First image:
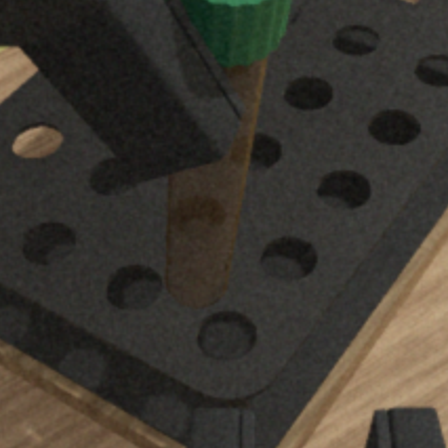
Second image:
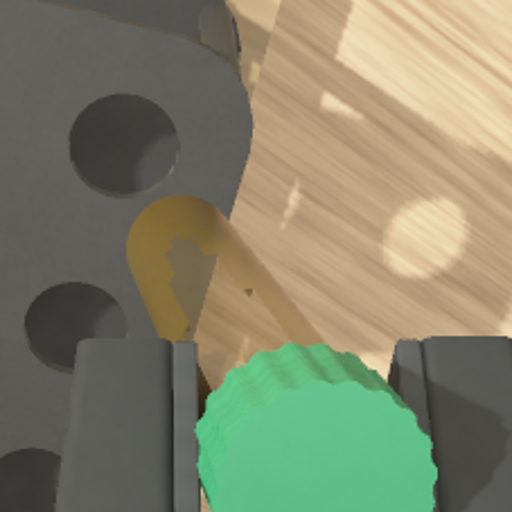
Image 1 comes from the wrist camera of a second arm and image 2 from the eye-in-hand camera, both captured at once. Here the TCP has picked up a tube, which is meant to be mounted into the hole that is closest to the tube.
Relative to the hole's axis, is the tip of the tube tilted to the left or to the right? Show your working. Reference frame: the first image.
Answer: Tip at (196, 282)
50 mm back along its center line: (213, 109)
If it were straight, that would be at (165, 63)
The difference has a component of 42.4 px to the right
At about 6.85 px/mm, that's 42.4 / 6.85 = 6.2 mm
Its tail end leans asin(6.2 / 50) = 7° that way, so its tip points to the left
Answer: Left
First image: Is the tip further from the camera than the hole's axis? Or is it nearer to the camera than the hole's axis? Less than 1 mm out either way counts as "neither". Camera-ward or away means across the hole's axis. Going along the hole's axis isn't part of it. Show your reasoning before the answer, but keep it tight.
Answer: The first image: tip at (196, 282), hole at (226, 335)
The second image: tip at (179, 246), hole at (123, 147)
Let g be the gap along the axis, d the offset away from the first image's camera, and s the offset to the right in the first image
s ≈ -5.2 mm
In the first image it looks 11.2 mm out along the axis: 0.59 g + 0.81 d + 0.02 s = 11.2
In the second image it looks 7.1 mm across the axis (right is positive): -0.87 d - 0.48 s = 7.1
Solving: g = 26.4 mm, d = -5.3 mm
Answer: Nearer
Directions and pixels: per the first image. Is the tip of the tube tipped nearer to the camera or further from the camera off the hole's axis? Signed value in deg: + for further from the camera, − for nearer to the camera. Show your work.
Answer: If it were straight, the tube would be seen about 40° from end-on
It's seen about 29° from end-on
Its tail end leans 40 - 29 = 11° nearer to the camera, so its tip points further from the camera
Answer: 11
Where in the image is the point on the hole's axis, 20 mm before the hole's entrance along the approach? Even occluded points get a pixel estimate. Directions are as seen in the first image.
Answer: (221, 280)
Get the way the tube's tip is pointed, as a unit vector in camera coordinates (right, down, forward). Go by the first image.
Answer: [-0.10, 0.32, 0.94]
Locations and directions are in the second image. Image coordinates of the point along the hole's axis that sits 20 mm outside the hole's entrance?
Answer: (120, 206)
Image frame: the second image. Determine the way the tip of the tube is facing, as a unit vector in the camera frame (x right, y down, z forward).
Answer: [-0.12, -0.30, 0.95]
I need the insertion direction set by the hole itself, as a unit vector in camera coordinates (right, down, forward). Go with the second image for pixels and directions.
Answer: [0.00, -0.48, 0.87]
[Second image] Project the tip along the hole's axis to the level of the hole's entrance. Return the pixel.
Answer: (176, 164)
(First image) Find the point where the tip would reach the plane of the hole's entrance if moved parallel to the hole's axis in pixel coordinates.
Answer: (206, 356)
